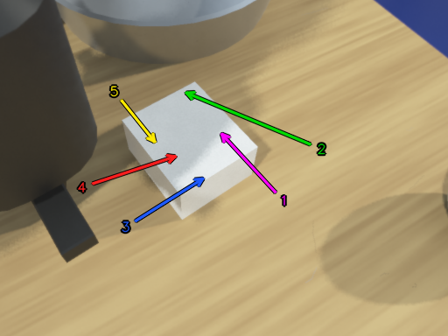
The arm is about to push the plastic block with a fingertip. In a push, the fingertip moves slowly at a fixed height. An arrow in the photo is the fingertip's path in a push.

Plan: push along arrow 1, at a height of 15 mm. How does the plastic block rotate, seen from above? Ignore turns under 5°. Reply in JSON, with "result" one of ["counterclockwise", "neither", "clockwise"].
{"result": "counterclockwise"}
